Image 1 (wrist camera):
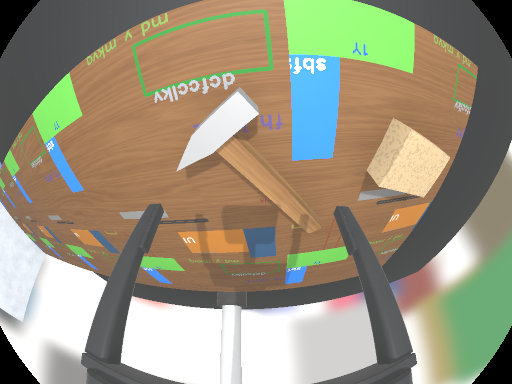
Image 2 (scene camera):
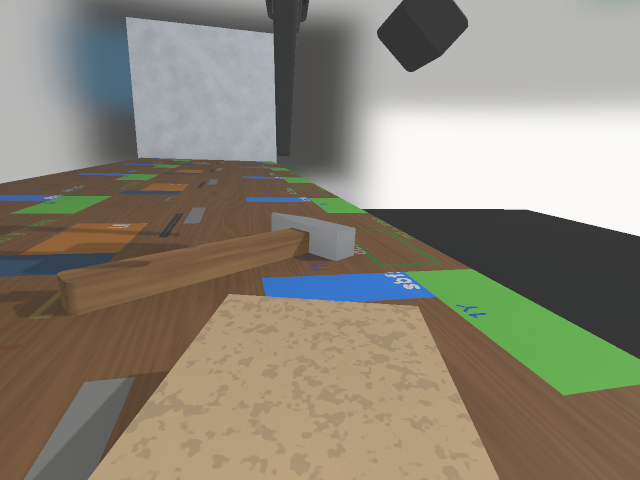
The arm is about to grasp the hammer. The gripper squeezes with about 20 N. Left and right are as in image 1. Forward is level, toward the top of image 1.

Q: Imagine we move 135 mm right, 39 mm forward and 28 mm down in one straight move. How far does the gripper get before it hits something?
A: All the way

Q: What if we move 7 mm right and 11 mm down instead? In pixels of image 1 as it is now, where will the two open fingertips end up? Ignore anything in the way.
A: [178, 194] and [338, 196]

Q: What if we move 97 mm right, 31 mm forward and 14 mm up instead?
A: [361, 176] and [458, 184]
